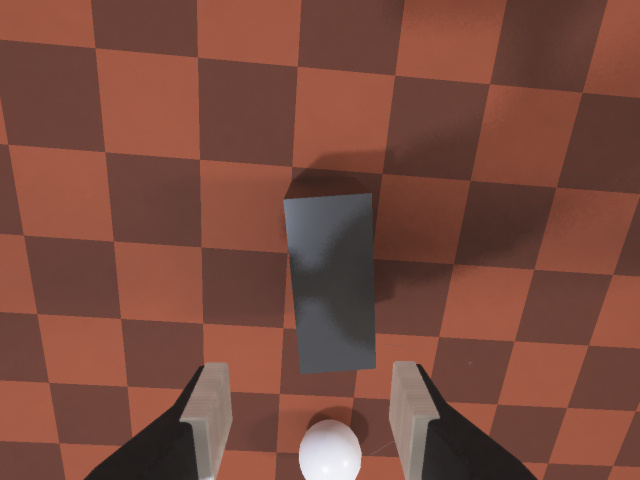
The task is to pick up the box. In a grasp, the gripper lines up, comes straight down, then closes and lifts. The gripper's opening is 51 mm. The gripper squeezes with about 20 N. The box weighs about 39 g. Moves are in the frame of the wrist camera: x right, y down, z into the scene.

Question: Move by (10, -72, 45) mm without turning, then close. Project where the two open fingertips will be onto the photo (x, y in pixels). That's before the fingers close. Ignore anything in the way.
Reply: (280, 188) and (393, 188)

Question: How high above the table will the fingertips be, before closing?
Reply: 35 mm

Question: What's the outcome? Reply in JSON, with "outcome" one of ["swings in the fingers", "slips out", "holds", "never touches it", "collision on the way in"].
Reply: {"outcome": "holds"}
